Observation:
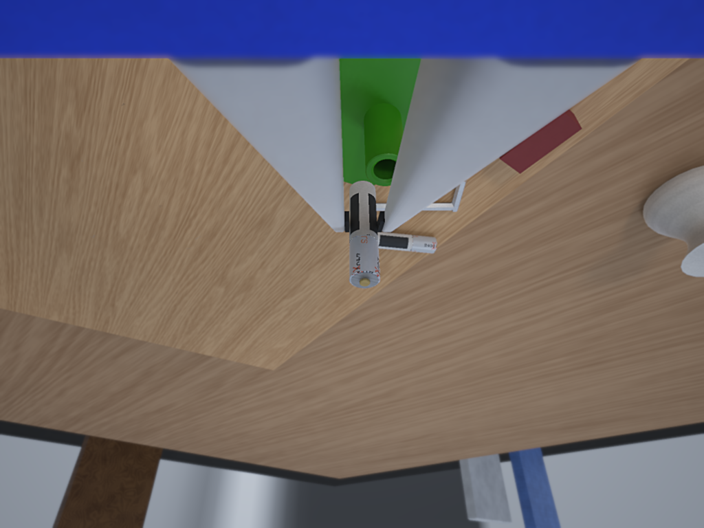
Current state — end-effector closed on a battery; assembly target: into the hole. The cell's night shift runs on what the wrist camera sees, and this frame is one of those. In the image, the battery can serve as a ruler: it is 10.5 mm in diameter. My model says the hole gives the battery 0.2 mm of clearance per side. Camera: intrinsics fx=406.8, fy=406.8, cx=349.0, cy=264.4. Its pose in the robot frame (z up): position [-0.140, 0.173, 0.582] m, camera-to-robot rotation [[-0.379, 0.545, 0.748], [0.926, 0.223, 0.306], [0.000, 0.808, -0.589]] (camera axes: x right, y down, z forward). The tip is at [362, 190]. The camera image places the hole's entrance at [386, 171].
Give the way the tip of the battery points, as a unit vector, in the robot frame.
[0.00, 0.00, -1.00]

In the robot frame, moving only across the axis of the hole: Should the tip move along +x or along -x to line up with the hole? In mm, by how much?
4.5 mm -x

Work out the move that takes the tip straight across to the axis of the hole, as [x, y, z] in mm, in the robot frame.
[-4.5, 9.3, 0.0]

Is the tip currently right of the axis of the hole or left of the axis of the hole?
left

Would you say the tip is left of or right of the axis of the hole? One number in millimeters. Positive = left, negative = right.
10.3

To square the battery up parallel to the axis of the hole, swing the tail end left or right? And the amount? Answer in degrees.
0°

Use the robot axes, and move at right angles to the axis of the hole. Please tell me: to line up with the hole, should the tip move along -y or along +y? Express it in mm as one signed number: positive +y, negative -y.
9.3
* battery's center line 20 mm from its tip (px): [363, 227]
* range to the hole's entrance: 17.5 cm
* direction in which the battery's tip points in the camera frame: [0.00, -0.81, 0.59]
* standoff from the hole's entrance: 10.5 mm
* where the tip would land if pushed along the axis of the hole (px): [361, 172]
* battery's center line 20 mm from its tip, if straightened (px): [363, 227]
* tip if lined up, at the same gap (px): [388, 188]
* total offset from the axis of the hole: 10.3 mm
